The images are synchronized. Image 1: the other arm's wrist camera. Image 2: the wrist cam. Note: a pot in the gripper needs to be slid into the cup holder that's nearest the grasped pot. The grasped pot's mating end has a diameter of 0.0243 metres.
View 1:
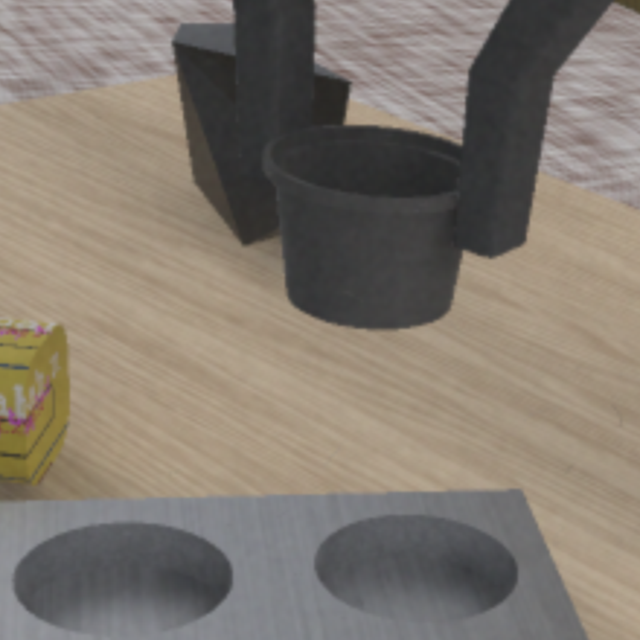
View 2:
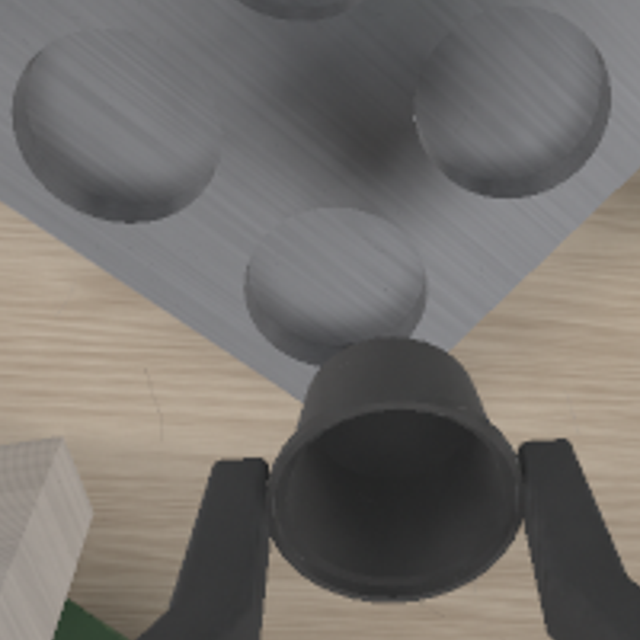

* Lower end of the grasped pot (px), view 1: (369, 295)
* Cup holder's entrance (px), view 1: (417, 565)
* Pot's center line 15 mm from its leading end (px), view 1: (375, 198)
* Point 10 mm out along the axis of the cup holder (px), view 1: (421, 512)
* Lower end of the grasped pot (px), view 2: (391, 411)
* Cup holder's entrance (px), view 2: (336, 291)
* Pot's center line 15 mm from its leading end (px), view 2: (395, 479)
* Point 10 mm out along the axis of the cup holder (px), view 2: (335, 319)
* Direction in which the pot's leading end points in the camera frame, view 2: [-0.09, -0.51, 0.85]
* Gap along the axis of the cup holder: 46 mm
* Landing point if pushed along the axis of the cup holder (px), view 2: (383, 263)
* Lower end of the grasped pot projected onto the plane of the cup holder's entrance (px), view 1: (354, 559)
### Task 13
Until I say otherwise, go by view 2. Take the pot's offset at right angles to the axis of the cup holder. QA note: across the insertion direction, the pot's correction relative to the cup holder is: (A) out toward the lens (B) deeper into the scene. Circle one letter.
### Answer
B
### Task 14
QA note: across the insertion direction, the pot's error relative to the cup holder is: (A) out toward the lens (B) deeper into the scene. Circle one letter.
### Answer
A
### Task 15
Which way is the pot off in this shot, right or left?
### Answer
It's off to the right.
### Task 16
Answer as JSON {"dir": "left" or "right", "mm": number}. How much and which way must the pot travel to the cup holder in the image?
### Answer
{"dir": "left", "mm": 8}
